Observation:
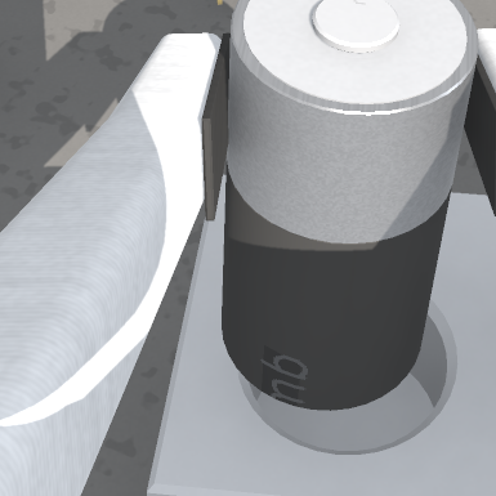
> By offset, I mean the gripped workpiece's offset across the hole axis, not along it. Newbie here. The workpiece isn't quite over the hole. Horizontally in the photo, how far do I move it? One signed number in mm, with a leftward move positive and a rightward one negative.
-3.3 mm
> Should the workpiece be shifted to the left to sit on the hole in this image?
No
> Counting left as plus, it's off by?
3.3 mm
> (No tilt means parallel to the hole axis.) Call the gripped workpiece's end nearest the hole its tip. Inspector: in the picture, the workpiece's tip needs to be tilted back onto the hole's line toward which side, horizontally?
Right
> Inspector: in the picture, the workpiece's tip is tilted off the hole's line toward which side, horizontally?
Left
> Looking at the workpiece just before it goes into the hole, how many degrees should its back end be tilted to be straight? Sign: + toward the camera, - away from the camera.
+3°
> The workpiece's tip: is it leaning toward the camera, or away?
toward
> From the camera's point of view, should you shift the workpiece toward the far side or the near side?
The far side
